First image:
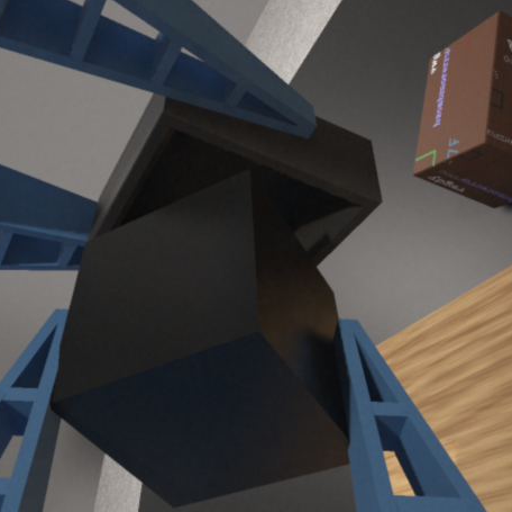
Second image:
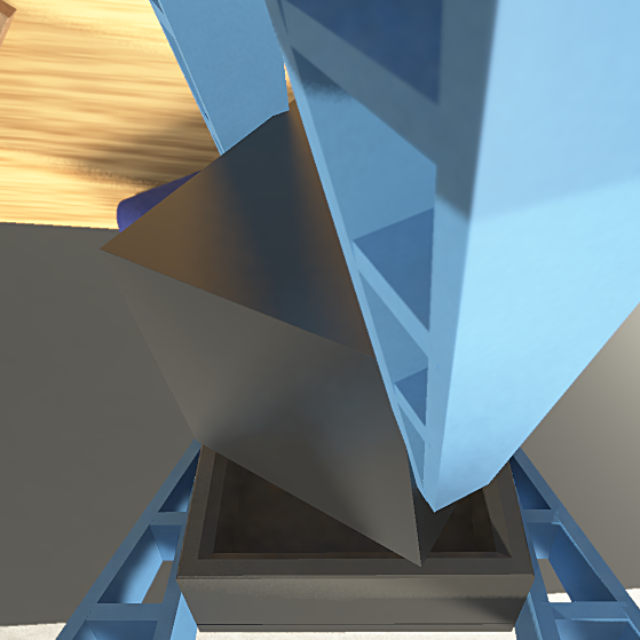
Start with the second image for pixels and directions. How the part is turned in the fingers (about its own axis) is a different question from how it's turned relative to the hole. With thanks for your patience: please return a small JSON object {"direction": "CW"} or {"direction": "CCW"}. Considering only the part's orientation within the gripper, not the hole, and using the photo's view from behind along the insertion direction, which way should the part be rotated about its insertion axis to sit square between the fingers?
{"direction": "CW"}
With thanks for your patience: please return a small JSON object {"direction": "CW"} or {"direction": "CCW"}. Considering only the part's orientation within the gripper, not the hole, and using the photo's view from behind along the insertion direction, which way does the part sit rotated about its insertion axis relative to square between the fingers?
{"direction": "CCW"}
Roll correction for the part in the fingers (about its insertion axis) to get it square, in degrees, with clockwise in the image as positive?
32°
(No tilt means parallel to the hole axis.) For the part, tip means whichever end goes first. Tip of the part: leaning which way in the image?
Right
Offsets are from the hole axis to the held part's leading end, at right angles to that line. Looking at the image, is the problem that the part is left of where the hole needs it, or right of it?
It's right of it.
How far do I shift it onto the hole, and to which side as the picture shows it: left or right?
3.4 mm to the left
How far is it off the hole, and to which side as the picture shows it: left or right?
3.4 mm to the right
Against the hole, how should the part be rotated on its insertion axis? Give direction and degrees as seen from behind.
Anticlockwise 33°
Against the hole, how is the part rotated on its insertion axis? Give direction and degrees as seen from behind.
Clockwise 33°
